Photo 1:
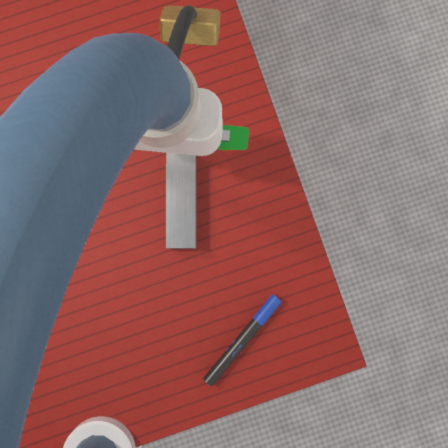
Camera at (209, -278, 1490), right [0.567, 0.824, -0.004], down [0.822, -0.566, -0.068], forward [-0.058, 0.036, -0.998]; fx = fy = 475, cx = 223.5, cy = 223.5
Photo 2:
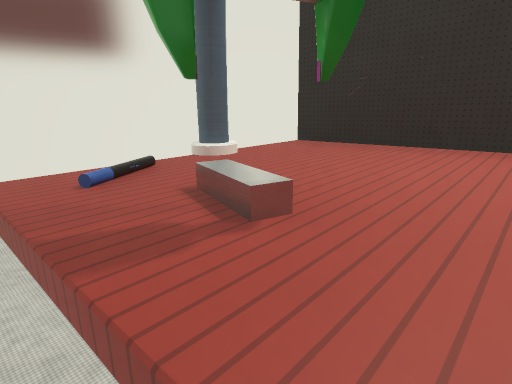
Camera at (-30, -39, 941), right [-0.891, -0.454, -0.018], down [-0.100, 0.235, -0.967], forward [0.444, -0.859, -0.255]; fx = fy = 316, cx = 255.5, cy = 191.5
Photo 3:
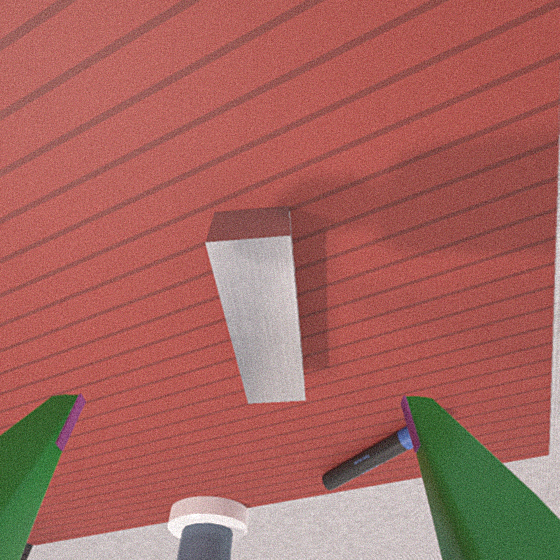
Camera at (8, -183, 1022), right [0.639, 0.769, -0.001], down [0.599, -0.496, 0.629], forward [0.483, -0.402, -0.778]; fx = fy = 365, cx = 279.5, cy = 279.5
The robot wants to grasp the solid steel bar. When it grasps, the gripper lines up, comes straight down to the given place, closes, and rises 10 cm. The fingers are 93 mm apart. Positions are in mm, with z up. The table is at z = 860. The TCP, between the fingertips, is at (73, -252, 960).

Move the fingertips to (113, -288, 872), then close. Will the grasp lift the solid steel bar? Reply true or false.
true
